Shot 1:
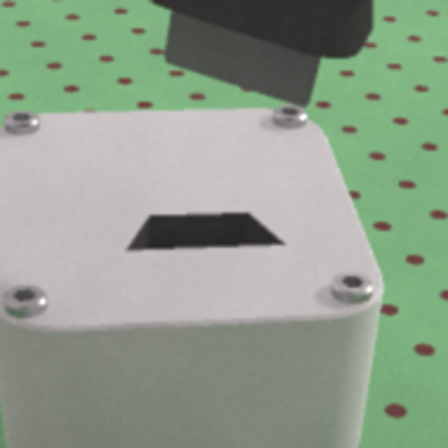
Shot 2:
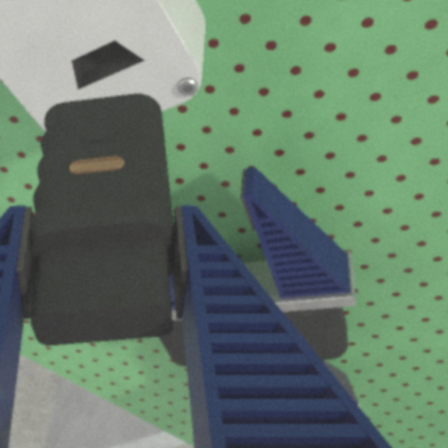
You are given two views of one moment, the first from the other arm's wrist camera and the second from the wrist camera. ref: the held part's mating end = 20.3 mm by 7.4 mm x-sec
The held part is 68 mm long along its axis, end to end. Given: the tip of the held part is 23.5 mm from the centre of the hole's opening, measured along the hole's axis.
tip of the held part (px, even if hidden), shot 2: (105, 112)
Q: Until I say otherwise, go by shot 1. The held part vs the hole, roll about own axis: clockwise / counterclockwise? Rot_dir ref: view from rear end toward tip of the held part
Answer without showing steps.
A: clockwise
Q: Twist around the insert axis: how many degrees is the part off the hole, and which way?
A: 23°, clockwise
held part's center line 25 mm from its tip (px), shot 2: (104, 173)
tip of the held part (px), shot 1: (242, 76)
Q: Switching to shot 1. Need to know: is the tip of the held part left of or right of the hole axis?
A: right
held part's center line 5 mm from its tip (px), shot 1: (250, 39)
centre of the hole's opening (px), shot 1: (202, 230)
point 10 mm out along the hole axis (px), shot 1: (204, 167)
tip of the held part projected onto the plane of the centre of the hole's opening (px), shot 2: (117, 60)
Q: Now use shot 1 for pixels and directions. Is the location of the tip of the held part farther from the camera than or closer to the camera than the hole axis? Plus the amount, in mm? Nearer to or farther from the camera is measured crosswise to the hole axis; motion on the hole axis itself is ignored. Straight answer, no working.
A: 0.7 mm closer
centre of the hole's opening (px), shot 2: (101, 63)
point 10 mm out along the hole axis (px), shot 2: (96, 84)
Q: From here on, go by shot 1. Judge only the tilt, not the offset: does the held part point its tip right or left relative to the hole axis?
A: left
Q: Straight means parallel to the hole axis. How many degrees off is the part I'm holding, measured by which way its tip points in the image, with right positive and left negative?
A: -9°
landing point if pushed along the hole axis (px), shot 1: (235, 234)
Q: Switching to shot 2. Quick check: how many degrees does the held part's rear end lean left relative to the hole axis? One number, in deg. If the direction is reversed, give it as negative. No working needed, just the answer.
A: -7
